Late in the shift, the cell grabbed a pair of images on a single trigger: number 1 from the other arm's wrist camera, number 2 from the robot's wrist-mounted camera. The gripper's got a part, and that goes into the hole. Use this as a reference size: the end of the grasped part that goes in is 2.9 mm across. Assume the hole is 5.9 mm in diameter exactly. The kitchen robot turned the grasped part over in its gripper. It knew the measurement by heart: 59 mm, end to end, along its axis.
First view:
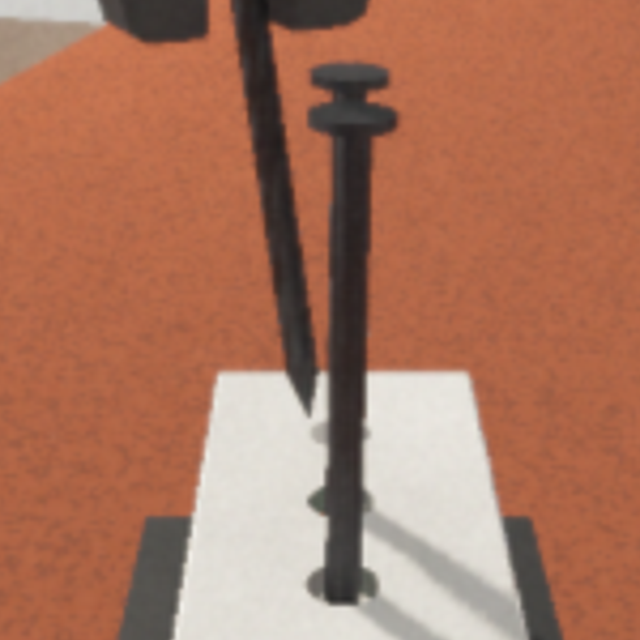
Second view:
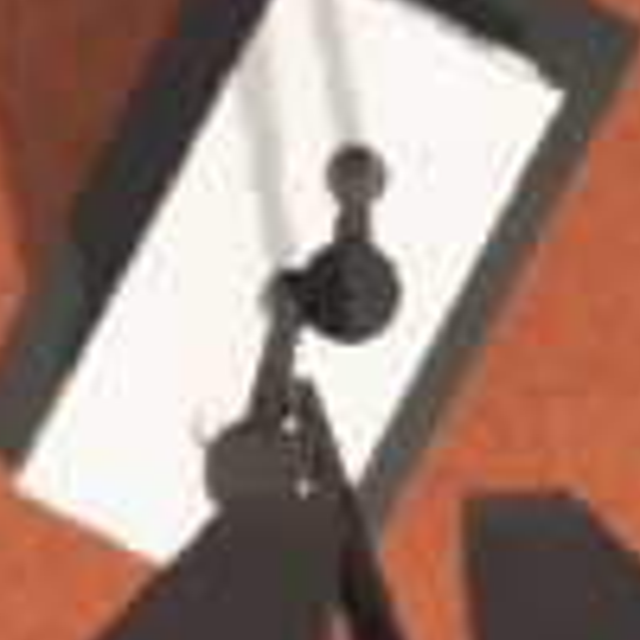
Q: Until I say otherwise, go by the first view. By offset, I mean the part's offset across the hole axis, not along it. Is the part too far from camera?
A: No

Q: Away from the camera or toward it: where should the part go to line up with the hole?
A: Away from it

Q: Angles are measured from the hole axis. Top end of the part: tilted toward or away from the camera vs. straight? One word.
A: toward

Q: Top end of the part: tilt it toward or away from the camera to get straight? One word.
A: away

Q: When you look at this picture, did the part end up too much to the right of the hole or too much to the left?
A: left

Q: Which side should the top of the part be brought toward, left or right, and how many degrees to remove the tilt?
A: Right, 8°

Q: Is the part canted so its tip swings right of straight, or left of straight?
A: Right
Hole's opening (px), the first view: [340, 432]
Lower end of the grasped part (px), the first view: [309, 416]
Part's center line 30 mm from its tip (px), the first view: [262, 97]
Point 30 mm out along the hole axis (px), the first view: [346, 132]
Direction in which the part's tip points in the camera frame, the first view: [0.09, 0.92, 0.37]
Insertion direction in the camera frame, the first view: [-0.04, 0.95, 0.30]
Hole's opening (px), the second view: [223, 424]
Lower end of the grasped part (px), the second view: [295, 375]
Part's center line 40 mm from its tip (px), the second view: [366, 607]
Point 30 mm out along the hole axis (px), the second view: [177, 585]
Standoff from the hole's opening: 6 mm
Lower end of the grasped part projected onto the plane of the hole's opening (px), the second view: [299, 352]
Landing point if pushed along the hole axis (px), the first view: [308, 479]

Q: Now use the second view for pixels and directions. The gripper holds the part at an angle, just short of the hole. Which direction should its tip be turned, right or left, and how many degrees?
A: Right, 8 degrees

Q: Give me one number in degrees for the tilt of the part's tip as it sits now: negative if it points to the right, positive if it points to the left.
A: +8°
